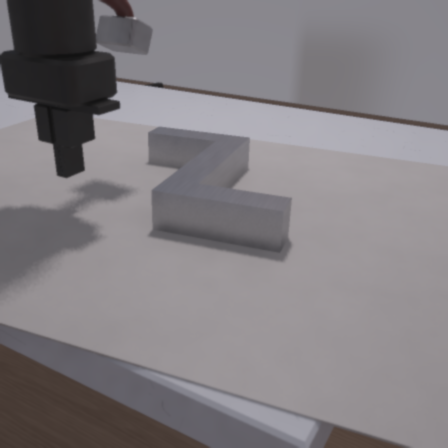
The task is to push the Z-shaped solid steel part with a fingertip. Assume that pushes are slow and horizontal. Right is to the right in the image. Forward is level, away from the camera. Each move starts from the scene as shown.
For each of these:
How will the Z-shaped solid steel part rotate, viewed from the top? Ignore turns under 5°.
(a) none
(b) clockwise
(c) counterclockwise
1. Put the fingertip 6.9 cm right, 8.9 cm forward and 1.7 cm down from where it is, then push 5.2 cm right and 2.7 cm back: b
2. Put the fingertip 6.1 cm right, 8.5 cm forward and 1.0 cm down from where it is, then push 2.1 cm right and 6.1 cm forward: b
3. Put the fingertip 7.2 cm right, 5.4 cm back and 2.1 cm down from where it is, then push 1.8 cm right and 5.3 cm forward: a
